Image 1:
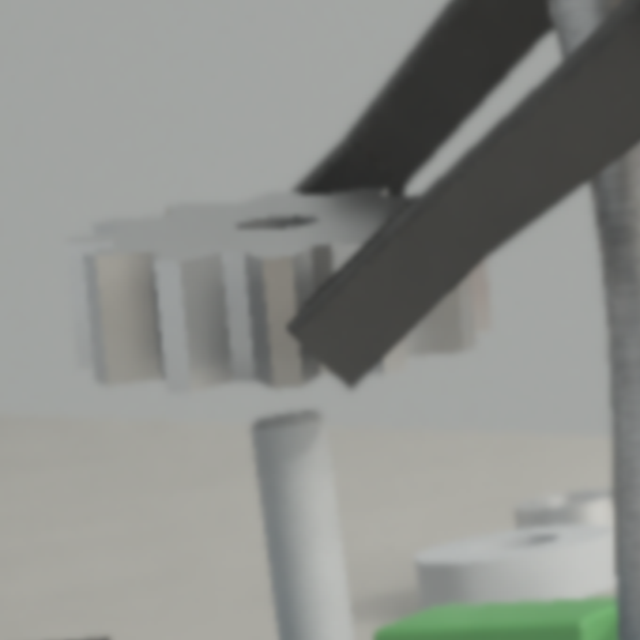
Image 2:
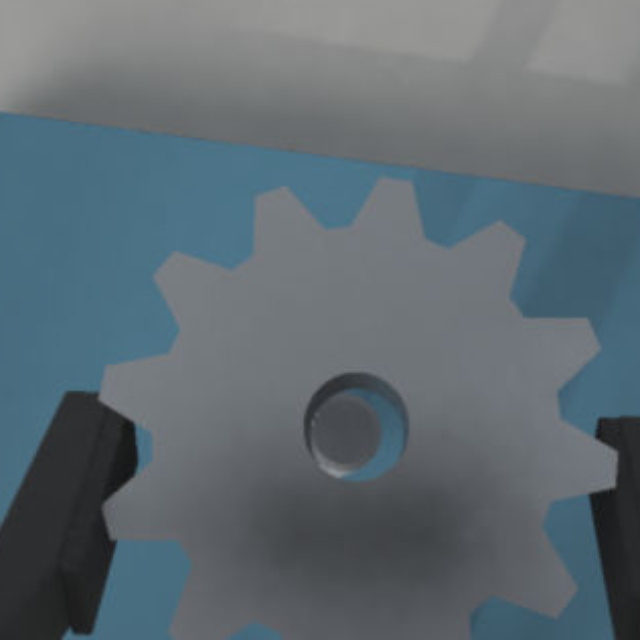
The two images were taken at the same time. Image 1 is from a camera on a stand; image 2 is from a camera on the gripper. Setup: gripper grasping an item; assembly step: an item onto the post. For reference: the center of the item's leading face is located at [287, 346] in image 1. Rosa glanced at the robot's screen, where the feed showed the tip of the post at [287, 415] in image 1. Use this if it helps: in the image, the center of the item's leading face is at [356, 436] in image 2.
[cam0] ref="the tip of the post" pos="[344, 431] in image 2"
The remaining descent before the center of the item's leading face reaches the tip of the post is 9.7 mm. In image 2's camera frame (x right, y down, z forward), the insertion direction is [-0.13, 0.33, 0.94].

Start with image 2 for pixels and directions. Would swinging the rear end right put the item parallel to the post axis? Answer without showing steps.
Yes
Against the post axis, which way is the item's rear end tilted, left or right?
Left
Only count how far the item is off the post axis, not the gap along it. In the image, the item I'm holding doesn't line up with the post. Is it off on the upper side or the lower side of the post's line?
lower
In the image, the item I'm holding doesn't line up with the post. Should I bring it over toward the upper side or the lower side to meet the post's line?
upper
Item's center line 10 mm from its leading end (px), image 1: [281, 277]
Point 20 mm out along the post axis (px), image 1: [268, 275]
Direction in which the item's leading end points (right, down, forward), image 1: [0.05, 0.99, 0.16]
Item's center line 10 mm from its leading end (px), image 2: [356, 430]
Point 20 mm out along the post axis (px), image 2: [364, 416]
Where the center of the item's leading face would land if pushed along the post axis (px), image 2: [347, 442]
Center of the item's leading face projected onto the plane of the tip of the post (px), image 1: [296, 413]
